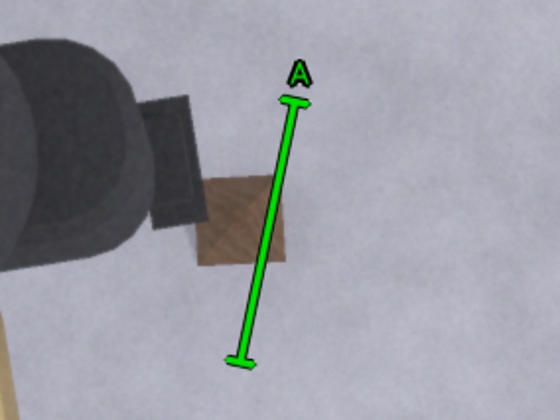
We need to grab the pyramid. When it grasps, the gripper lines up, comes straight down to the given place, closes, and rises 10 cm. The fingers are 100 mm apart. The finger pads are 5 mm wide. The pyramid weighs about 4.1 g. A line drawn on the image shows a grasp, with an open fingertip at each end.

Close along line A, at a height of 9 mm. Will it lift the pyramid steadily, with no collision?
No
